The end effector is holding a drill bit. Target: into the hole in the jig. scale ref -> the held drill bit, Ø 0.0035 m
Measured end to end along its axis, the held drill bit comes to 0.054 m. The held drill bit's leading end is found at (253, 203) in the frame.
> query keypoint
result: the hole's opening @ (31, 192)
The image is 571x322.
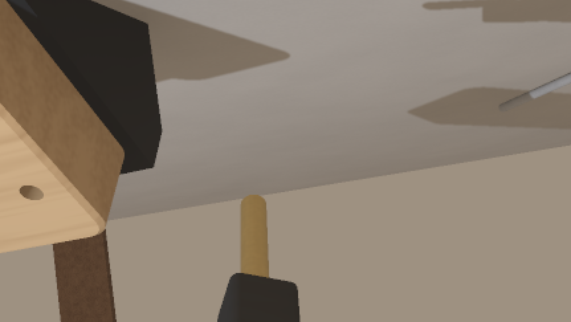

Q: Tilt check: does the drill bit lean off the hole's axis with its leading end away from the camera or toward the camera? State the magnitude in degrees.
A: Away, 16°
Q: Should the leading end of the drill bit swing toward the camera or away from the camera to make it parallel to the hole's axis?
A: Toward
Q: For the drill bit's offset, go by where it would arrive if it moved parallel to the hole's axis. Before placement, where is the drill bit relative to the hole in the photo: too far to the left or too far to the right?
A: It's too far to the right.
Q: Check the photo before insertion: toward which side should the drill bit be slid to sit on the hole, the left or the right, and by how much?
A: The left, 32.1 mm
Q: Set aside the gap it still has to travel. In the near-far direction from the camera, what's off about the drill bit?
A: It's too near the camera.
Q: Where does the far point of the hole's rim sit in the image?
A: (30, 199)
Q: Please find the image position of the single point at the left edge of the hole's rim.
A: (19, 190)
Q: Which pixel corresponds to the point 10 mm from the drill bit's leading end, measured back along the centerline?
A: (254, 251)
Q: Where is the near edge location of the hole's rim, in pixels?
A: (32, 185)
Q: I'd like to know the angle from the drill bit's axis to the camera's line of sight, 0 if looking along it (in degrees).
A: 38°
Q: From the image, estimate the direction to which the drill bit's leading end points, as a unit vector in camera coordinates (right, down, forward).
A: [0.00, -0.52, 0.86]
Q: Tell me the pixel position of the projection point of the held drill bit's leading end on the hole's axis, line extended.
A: (17, 234)
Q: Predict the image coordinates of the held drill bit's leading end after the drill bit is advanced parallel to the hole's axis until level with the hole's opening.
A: (258, 159)
